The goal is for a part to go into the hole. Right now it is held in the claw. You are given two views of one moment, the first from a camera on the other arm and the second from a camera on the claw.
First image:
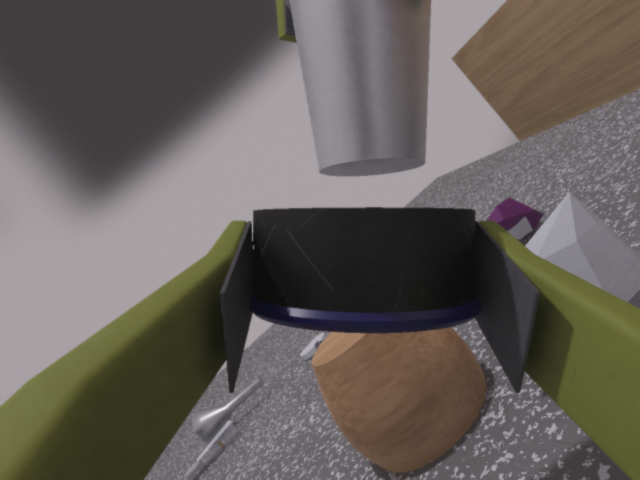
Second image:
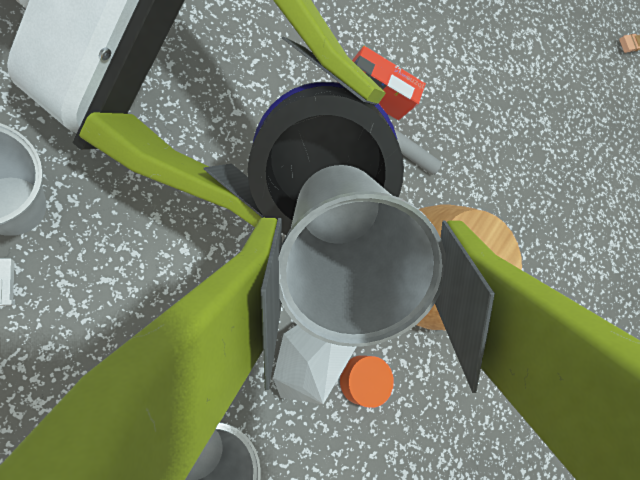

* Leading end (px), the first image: (371, 168)
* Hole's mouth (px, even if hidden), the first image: (362, 210)
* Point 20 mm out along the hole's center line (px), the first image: (362, 132)
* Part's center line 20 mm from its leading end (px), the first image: (366, 95)
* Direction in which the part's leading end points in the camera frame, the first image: [0.07, 1.00, -0.01]
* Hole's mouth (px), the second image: (325, 175)
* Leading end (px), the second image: (339, 206)
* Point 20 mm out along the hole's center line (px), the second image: (326, 194)
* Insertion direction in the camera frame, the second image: [0.00, -0.43, 0.90]
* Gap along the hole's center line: 0.0119 m
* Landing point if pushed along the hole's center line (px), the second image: (338, 194)
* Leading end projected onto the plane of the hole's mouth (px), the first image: (371, 211)
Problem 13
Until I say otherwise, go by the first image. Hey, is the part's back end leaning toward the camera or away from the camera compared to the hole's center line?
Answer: Away
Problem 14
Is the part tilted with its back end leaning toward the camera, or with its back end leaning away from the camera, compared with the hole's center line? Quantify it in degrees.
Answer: Away, 2 degrees
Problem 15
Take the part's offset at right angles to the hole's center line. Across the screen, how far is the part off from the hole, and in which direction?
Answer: 2.5 mm to the right
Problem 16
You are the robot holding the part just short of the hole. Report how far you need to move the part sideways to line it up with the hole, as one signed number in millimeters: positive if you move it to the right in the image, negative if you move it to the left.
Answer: -2.5 mm
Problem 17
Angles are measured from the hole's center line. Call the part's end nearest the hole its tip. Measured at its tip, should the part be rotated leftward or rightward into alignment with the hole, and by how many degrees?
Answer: Leftward, 4°
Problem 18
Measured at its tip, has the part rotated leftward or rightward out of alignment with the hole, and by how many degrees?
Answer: Rightward, 4°
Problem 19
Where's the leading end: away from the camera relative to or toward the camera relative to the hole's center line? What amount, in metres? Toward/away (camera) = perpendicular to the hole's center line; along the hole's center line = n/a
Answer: Away, 0.0081 m
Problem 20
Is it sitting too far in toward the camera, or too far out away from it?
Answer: Too far out away from it
